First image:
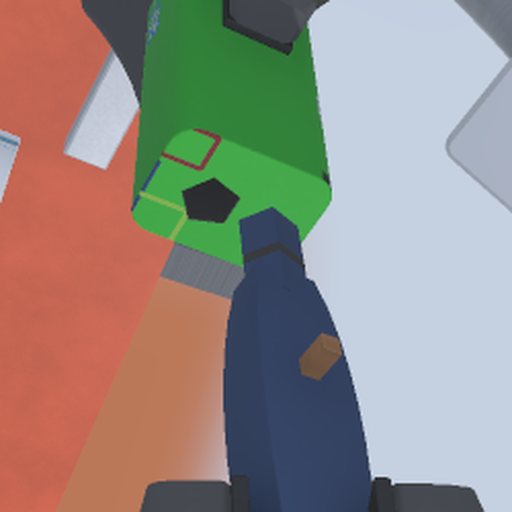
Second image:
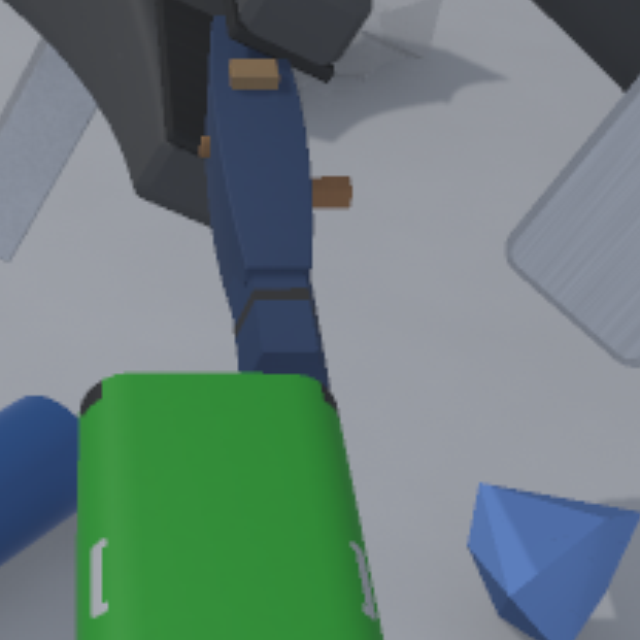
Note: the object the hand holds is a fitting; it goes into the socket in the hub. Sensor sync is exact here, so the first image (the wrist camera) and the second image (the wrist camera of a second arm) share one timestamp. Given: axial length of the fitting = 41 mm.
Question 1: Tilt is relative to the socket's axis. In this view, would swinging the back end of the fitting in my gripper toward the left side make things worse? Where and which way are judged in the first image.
No

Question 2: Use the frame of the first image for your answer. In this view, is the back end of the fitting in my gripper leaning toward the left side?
No

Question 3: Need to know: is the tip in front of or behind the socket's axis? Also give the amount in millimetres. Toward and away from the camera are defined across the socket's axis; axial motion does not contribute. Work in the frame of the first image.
In front, 4.7 mm

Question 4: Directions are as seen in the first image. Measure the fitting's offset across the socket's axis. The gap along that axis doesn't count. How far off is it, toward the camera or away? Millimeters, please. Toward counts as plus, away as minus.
+4.7 mm

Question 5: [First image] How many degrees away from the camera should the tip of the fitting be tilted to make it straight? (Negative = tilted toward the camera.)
1.7°

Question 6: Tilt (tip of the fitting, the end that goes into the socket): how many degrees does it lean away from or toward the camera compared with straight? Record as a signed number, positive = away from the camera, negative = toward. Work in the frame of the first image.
-1.7°

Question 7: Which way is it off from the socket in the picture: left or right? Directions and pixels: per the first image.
Right

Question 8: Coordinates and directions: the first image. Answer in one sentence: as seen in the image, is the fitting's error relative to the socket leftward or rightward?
Its error is rightward.

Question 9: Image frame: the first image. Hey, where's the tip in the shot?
(266, 229)

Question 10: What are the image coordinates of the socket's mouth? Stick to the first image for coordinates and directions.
(209, 202)

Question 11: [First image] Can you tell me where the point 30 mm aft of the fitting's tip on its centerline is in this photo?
(301, 491)

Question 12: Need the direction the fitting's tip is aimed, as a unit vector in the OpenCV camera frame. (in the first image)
[-0.03, -0.67, 0.74]

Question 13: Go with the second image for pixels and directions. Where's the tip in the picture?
(287, 379)

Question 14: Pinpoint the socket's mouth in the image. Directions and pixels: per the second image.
(188, 521)

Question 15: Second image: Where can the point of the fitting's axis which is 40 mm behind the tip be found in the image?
(238, 54)

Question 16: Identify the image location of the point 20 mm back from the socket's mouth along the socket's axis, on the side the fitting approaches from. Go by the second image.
(171, 323)

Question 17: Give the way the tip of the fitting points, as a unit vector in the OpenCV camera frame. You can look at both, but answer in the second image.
[0.00, 0.68, -0.73]

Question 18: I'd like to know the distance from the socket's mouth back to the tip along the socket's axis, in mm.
10.5 mm

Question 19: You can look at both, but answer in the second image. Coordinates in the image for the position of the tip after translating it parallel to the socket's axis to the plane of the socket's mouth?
(305, 490)

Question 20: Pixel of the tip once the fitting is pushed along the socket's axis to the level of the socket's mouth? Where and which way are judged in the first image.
(262, 164)

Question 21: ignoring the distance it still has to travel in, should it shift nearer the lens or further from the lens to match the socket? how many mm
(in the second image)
further from the lens, 1.5 mm

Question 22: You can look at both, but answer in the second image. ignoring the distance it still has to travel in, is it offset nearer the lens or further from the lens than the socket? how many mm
nearer the lens, 1.5 mm

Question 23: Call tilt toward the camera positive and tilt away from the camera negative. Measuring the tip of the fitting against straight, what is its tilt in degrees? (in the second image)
-3.2°

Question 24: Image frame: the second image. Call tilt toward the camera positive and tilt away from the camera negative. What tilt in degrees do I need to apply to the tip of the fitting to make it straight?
+3.2°
